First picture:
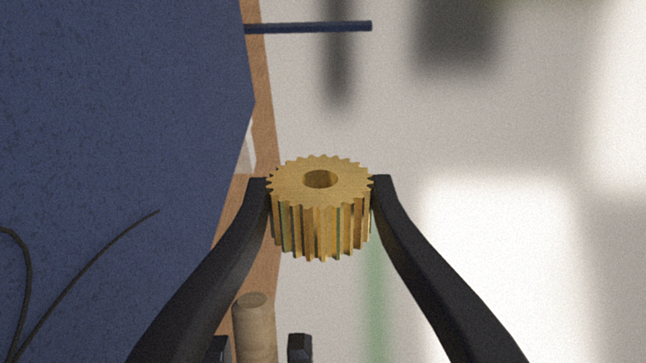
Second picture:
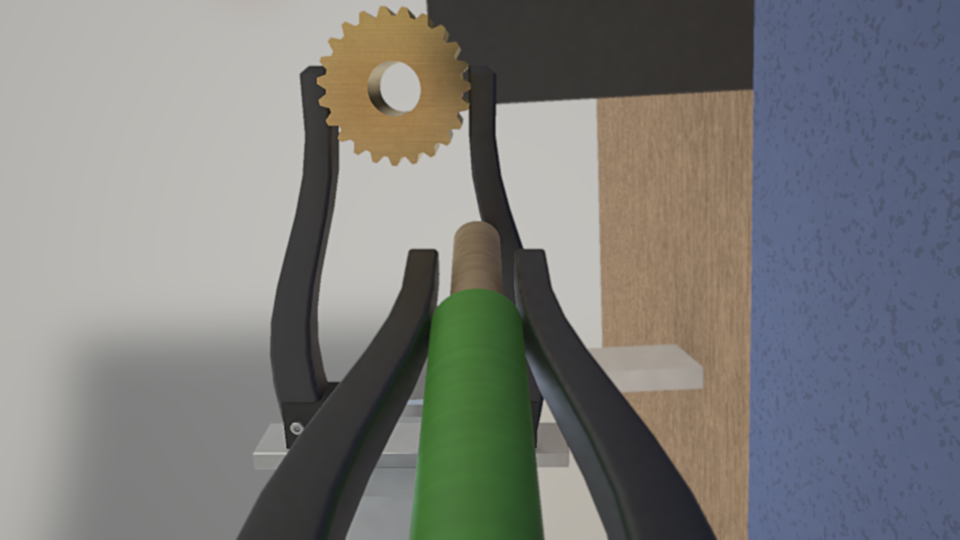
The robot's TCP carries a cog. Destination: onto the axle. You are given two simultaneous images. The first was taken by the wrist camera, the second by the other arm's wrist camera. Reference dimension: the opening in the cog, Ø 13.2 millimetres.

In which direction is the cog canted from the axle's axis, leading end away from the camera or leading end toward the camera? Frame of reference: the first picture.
Away
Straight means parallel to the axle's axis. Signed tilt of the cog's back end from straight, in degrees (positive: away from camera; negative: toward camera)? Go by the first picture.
-14°
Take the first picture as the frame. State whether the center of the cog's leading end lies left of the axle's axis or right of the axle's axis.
Right
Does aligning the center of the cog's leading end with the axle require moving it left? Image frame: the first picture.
Yes
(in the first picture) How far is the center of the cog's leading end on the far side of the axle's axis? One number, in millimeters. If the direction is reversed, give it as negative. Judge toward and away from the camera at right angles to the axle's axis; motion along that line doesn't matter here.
37
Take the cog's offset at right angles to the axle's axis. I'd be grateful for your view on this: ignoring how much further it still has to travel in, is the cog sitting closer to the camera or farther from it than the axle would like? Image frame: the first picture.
farther
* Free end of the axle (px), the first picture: [252, 299]
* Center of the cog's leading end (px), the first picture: [320, 228]
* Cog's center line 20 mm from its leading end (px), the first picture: [319, 183]
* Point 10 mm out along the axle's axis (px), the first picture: [249, 269]
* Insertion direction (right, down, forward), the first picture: [0.03, 0.96, 0.29]
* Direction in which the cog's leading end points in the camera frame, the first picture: [0.02, 0.86, 0.52]
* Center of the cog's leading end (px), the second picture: [393, 89]
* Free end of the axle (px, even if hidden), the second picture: [476, 238]
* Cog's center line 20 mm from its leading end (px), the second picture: [402, 87]
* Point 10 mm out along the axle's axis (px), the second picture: [476, 221]
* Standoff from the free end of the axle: 5 mm
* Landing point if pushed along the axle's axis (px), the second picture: [391, 94]
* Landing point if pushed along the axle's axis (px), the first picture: [321, 240]
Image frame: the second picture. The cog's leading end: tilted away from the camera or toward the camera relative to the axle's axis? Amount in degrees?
Toward, 14°
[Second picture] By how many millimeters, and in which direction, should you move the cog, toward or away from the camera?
35 mm away from the camera
